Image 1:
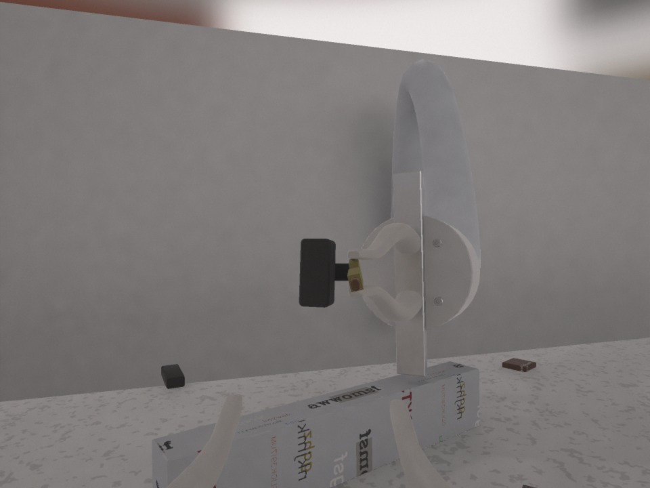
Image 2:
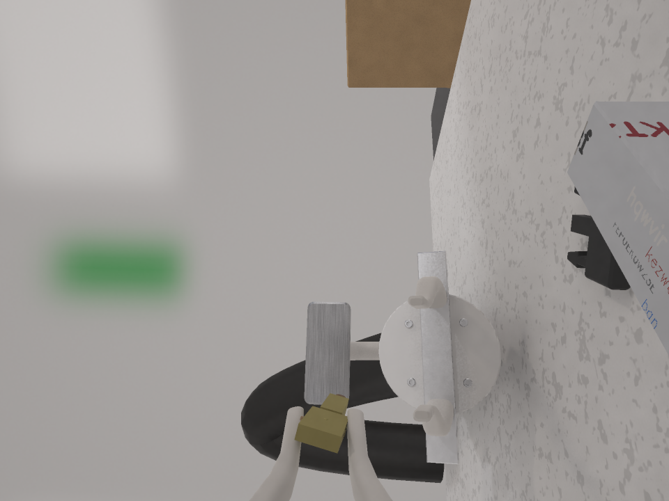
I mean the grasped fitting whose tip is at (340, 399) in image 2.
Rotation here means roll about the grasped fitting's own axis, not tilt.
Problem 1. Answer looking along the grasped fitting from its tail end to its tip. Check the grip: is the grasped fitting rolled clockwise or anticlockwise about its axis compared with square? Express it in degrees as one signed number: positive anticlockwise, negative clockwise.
-12
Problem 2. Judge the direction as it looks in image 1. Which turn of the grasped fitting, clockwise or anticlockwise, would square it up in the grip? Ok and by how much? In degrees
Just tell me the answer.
12 deg clockwise
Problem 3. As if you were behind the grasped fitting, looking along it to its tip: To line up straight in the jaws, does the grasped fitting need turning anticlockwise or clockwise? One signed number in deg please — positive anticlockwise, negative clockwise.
+12
